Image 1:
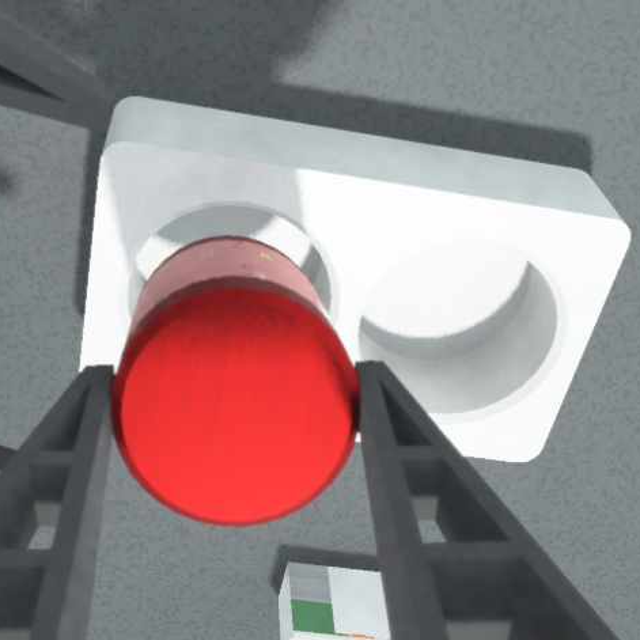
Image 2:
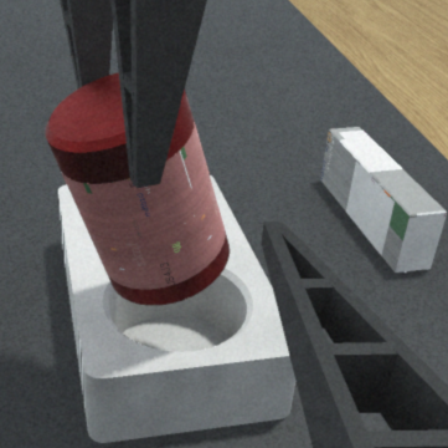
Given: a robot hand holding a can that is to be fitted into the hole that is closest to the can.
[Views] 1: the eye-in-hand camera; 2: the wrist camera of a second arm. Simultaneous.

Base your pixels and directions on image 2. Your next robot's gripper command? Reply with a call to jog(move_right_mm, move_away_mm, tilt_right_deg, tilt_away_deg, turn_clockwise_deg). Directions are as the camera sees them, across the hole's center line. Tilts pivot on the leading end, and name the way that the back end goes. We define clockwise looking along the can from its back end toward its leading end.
jog(2.9, 1.6, 17, 6, 0)
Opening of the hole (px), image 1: (229, 304)
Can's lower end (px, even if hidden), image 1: (227, 327)
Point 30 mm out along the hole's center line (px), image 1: (229, 374)
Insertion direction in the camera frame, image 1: [-0.02, -0.56, 0.83]
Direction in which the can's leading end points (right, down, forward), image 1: [-0.04, -0.29, 0.96]
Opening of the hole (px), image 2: (177, 299)
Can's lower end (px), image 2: (170, 264)
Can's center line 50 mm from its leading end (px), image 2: (124, 140)
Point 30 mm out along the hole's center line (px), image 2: (180, 227)
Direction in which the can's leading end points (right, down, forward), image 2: [0.30, 0.74, 0.60]
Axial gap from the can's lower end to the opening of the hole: 16.2 mm
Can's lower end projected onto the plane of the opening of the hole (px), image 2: (169, 302)
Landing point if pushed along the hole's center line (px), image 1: (227, 292)
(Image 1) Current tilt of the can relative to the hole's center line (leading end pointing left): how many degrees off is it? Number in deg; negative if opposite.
1
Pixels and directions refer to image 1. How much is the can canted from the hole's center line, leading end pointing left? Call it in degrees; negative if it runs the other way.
1
